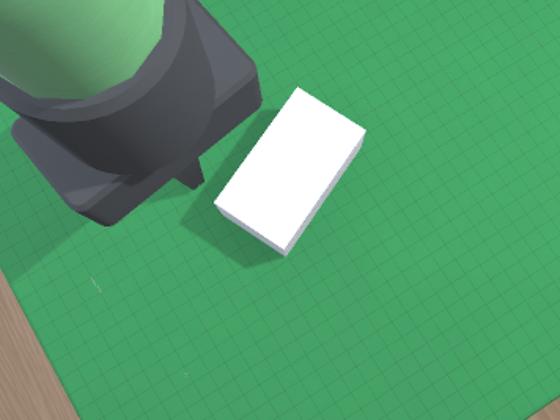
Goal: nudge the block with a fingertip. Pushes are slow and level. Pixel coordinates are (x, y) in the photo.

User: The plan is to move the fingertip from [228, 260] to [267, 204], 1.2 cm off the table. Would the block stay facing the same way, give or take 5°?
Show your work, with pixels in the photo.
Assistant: In the photo, it goes mostly up.
The center of mass is at [291, 173].
The push's line passes through the center of mass.
Pushing up, through the center of mass, slides it with almost no turn.
Answer: Yes
